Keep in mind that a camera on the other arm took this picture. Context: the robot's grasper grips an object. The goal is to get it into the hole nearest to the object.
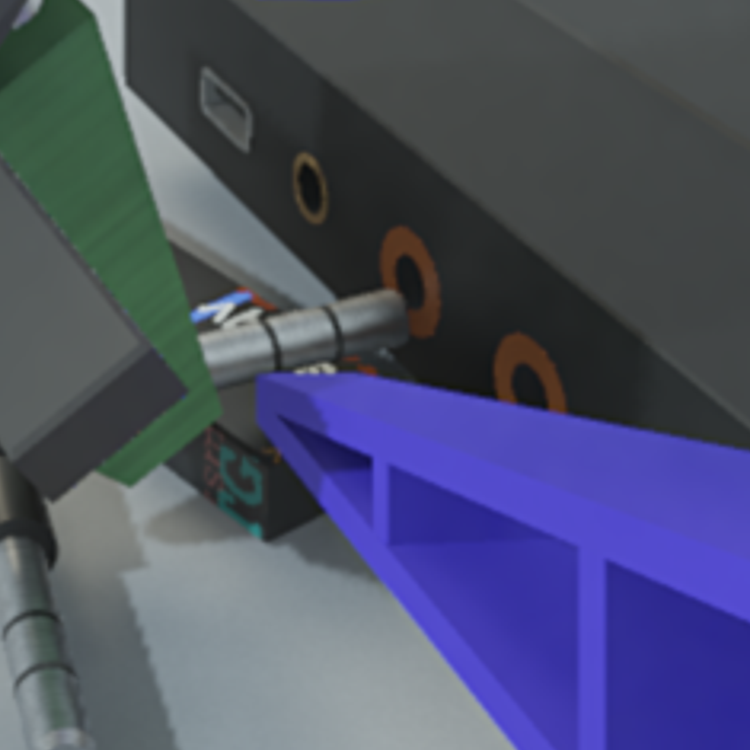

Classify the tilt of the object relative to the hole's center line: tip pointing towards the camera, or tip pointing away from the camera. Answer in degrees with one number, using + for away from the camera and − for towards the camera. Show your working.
If it were straight, the object would be seen about 63° from end-on
It's seen about 63° from end-on
Its rear end leans 63 - 63 = 0°
So: 0
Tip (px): [402, 315]
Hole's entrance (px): [410, 282]
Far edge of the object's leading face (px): [393, 317]
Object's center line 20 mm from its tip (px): [240, 354]
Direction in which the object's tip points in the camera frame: [0.94, -0.20, 0.27]
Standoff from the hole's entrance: 1.7 mm
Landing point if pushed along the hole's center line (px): [415, 312]
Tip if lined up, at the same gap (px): [396, 285]
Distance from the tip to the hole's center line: 3.4 mm
